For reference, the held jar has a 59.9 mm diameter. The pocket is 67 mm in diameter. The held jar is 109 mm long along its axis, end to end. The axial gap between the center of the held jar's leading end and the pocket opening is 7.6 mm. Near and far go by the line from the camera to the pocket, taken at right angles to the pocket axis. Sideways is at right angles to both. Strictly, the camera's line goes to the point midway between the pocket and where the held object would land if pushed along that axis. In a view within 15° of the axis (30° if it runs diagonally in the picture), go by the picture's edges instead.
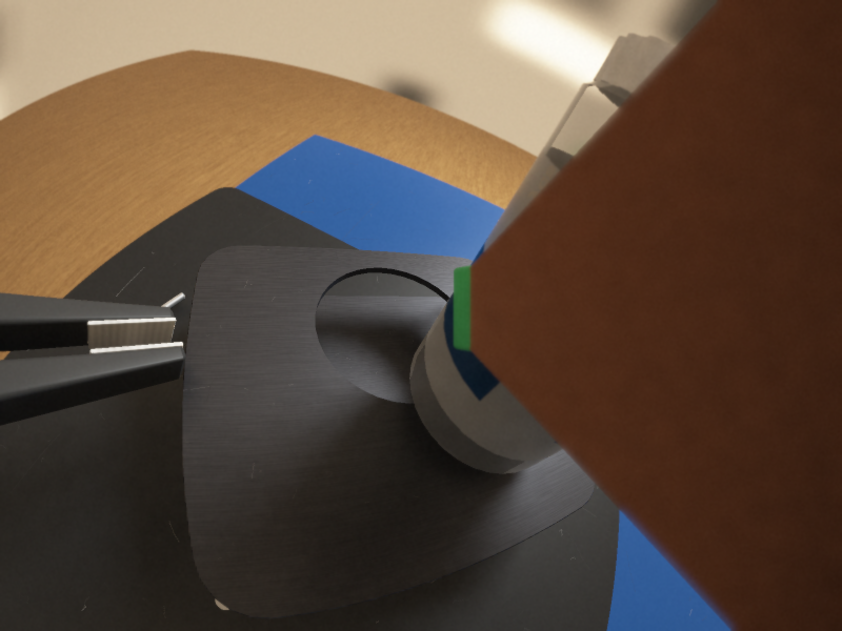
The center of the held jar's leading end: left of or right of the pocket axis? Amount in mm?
Right, 42 mm

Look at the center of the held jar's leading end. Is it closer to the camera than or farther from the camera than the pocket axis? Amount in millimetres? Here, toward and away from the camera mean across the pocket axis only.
Closer, 9 mm

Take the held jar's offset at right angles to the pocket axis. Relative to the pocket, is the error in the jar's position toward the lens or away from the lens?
Toward the lens

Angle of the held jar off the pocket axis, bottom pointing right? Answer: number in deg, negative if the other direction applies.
-1

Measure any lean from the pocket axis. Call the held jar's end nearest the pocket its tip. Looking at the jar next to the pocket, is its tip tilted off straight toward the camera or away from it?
Its tip is tilted off toward the camera.

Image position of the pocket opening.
[399, 326]

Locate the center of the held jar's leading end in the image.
[487, 395]

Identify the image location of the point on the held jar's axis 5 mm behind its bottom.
[494, 388]

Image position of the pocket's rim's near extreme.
[347, 379]

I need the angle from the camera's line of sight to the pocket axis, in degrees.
43°

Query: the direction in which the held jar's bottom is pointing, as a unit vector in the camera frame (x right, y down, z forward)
[-0.38, 0.65, 0.66]

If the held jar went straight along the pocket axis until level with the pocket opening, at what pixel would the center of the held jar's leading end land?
[477, 404]

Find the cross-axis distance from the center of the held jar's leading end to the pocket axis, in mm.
43 mm
